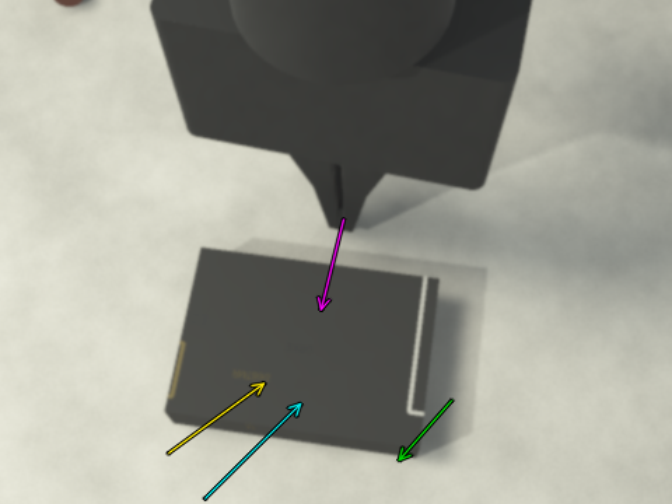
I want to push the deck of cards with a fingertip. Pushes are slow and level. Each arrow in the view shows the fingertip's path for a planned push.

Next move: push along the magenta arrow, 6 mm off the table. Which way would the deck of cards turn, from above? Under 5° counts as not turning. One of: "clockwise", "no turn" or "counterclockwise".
no turn
